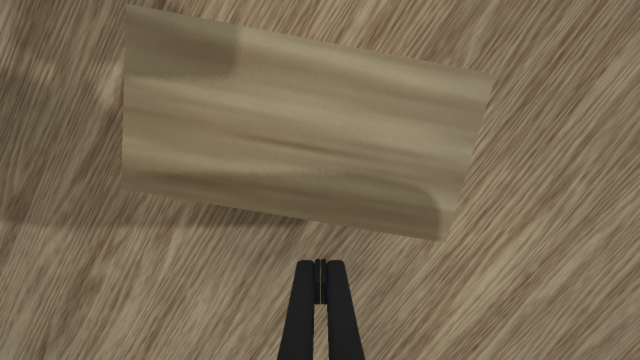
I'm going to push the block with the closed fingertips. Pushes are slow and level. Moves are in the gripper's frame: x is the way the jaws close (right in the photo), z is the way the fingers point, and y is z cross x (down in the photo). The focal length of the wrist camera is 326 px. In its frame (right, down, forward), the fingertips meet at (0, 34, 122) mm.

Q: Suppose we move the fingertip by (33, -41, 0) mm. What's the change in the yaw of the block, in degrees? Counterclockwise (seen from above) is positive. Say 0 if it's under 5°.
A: 25

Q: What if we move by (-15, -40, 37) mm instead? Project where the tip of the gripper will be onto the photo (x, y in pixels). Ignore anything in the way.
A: (287, 148)

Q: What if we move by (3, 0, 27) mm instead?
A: (328, 238)

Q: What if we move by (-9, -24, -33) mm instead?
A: (284, 252)

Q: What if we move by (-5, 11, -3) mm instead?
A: (307, 299)

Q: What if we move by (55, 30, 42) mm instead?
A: (426, 278)

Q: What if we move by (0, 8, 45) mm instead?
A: (320, 239)

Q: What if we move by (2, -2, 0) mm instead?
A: (326, 264)

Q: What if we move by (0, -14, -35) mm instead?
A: (320, 291)
